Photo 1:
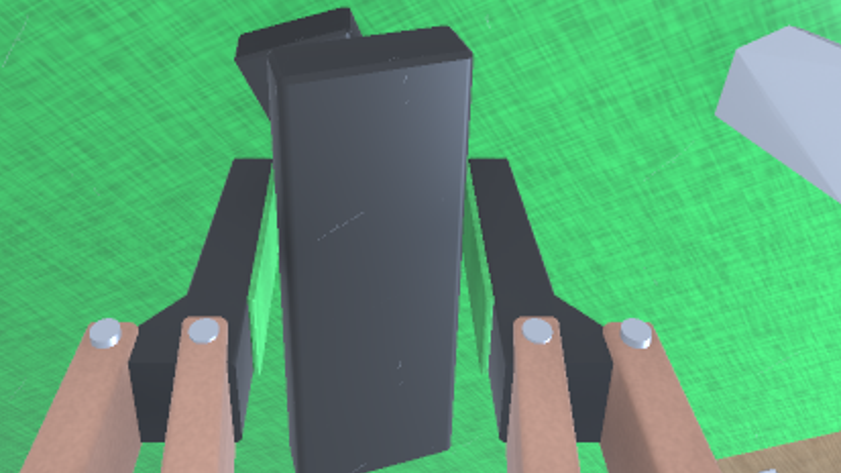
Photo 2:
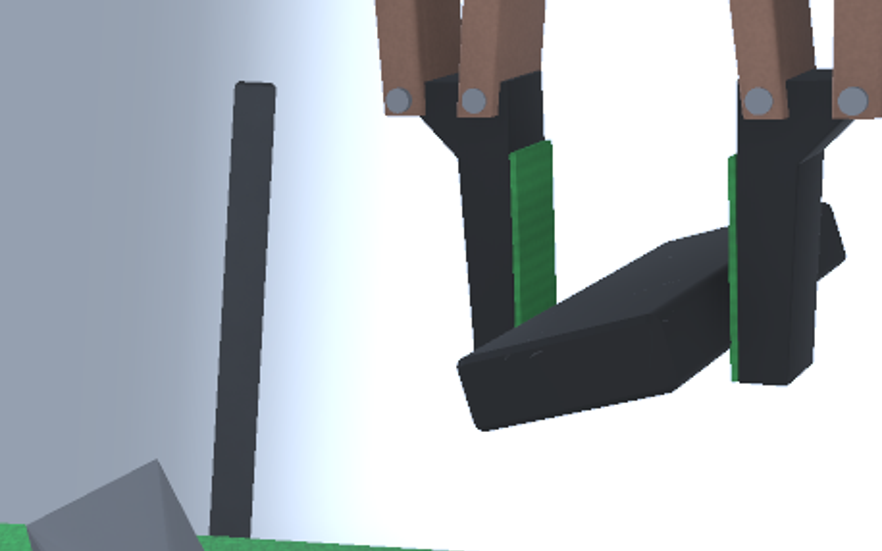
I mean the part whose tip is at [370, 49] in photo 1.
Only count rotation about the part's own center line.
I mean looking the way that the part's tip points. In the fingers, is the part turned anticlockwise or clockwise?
Clockwise
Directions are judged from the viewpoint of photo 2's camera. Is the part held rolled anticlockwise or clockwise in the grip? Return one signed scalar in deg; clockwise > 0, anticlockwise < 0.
-16
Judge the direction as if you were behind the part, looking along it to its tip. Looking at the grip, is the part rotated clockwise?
Yes
